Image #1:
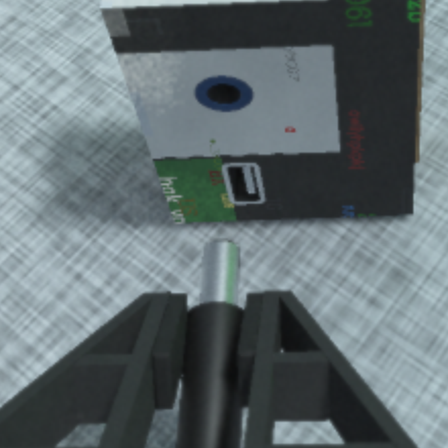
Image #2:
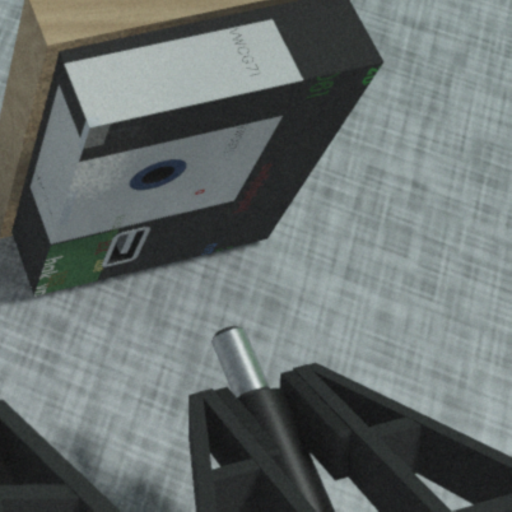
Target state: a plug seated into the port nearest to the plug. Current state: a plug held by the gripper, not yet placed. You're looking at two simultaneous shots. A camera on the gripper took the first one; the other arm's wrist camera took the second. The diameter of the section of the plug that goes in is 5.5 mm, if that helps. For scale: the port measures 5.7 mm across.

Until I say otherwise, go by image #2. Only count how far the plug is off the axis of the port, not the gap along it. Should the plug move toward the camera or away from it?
toward
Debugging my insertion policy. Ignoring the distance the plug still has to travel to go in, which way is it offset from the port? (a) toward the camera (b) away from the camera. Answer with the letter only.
b
